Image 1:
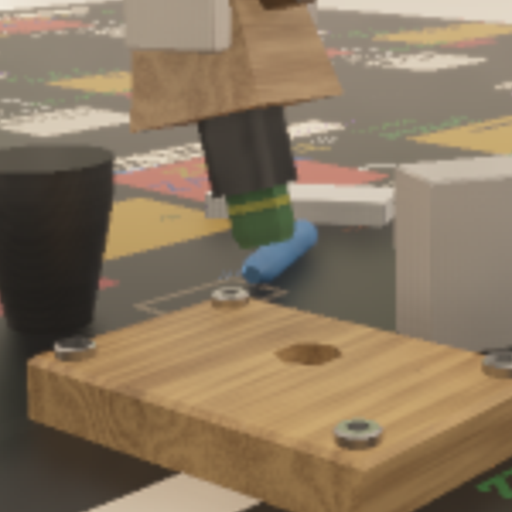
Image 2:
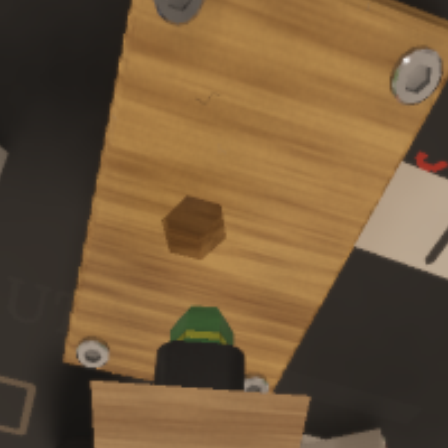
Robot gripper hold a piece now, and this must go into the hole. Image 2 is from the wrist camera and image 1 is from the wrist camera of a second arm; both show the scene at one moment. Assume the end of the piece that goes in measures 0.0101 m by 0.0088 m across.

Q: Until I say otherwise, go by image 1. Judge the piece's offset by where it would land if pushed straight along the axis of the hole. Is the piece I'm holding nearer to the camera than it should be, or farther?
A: It's farther than it should be.

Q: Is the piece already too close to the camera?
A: No

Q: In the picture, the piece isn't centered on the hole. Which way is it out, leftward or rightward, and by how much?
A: Leftward, 6 mm

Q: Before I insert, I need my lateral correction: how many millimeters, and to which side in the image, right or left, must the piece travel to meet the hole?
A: 6 mm, right

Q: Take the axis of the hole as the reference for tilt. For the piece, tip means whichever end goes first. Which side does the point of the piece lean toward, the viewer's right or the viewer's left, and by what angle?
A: The viewer's right, 10°

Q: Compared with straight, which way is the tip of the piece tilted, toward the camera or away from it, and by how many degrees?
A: Toward the camera, 12°

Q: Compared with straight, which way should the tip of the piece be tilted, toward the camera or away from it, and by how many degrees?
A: Away from the camera, 12°

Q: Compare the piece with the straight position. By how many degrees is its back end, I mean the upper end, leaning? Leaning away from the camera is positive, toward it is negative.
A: +12°
